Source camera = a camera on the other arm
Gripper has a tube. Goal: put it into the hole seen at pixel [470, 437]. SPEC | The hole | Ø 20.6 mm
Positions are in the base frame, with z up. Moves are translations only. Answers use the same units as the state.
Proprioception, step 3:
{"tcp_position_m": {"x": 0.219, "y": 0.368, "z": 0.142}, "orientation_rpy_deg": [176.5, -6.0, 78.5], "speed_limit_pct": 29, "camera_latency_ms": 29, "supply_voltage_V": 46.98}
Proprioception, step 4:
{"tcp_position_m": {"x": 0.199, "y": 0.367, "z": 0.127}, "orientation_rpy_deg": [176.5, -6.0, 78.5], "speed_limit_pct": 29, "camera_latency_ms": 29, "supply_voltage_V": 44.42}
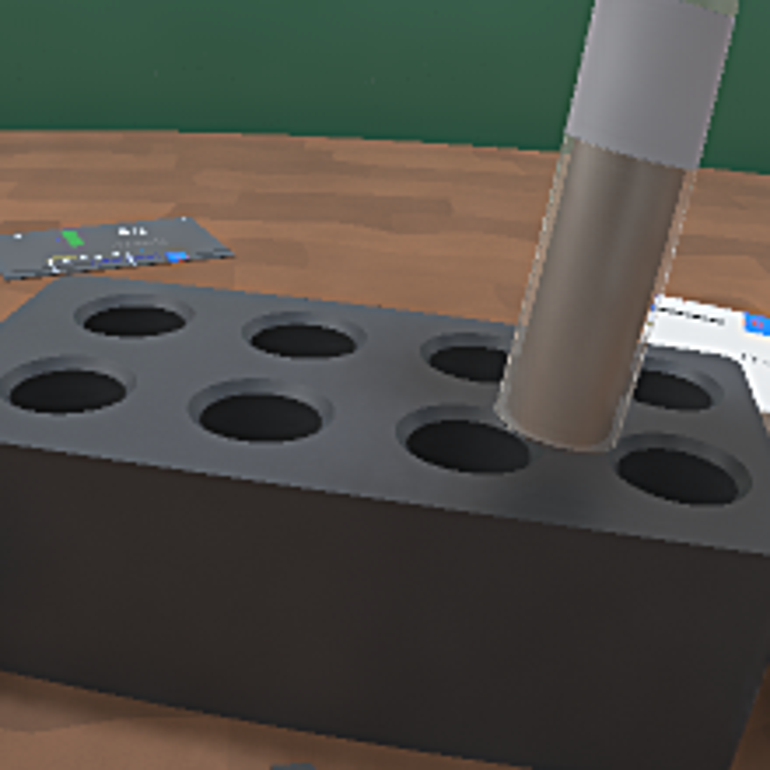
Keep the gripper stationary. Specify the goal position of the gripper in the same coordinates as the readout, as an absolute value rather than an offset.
{"x": 0.199, "y": 0.367, "z": 0.127}
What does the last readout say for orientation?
[176.5, -6.0, 78.5]
